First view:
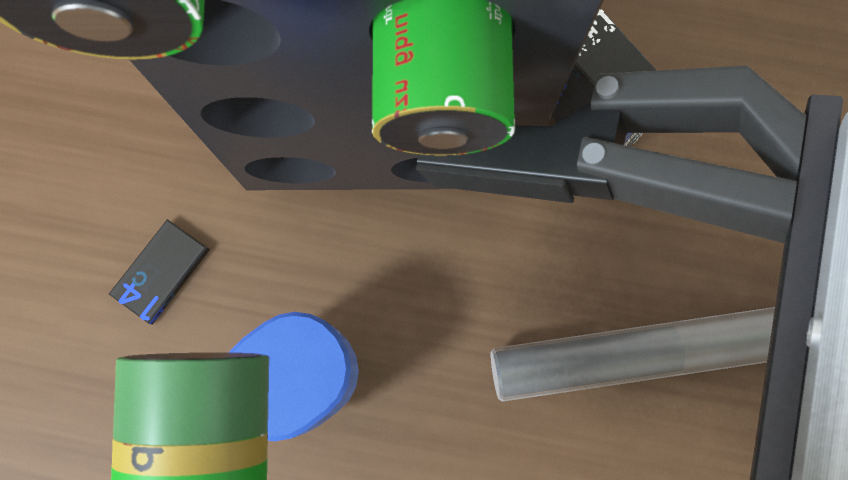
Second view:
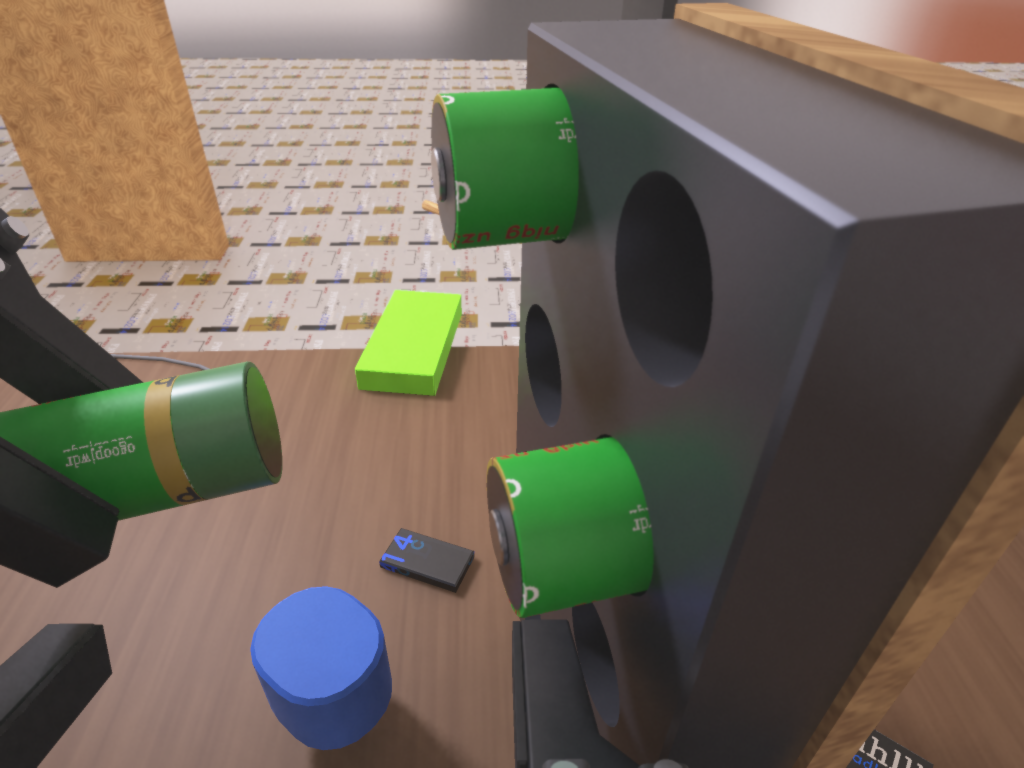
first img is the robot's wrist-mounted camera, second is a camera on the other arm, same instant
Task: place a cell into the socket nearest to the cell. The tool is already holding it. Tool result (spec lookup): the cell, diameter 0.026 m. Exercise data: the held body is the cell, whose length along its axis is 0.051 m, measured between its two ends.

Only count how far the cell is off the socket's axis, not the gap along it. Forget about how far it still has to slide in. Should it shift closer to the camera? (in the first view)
Yes

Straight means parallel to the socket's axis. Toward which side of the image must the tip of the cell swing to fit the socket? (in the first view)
Right

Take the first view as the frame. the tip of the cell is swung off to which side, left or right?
left

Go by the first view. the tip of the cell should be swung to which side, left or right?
right

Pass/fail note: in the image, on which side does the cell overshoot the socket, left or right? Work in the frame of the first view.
Right

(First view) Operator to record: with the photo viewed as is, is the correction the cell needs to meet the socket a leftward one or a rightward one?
Leftward

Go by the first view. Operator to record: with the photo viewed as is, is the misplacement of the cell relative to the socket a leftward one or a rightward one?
Rightward

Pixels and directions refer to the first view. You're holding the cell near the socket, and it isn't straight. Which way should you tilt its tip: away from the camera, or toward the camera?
away

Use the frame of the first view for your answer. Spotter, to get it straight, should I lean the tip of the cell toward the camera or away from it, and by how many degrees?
Away from the camera, 5°
